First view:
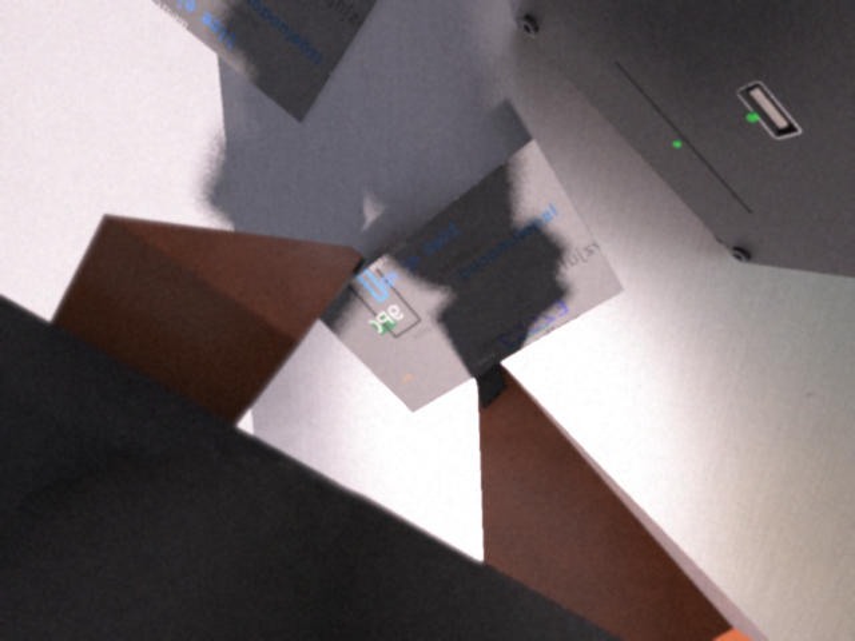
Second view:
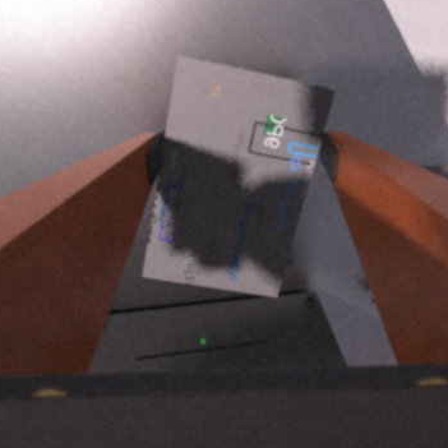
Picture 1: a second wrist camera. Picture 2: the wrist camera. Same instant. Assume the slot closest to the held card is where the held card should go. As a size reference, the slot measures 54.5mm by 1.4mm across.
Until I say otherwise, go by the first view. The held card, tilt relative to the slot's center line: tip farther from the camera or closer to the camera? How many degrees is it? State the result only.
3 degrees closer
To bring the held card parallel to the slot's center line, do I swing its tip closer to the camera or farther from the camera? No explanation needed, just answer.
Farther
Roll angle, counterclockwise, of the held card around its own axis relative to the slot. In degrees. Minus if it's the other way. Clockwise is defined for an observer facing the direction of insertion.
-8
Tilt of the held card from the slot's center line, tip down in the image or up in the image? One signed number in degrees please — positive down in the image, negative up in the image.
12
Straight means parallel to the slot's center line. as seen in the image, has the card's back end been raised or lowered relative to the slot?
it's been raised.
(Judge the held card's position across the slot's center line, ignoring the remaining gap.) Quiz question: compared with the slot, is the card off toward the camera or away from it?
Away from it
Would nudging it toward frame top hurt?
Yes
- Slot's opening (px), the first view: (685, 140)
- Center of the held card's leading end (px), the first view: (582, 220)
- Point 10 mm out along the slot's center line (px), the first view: (654, 170)
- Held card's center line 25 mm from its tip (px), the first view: (509, 269)
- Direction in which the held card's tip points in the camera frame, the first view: [0.79, -0.54, -0.29]
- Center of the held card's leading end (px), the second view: (210, 287)
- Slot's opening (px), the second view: (203, 349)
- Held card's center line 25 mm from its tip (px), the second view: (223, 231)
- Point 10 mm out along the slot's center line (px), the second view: (203, 333)
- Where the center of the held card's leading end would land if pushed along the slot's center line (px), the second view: (211, 339)
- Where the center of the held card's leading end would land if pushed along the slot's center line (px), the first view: (668, 135)
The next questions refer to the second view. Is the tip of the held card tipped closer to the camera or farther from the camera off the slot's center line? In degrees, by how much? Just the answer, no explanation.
7 degrees closer
